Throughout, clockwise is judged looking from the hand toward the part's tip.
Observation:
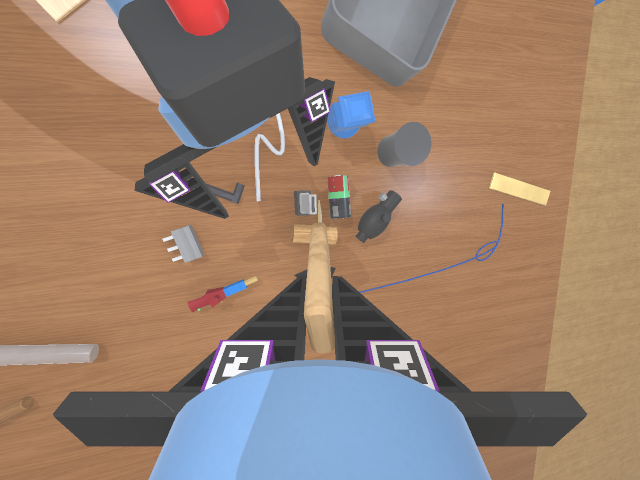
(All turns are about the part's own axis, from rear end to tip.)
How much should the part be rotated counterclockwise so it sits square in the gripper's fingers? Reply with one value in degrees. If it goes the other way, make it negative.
-9
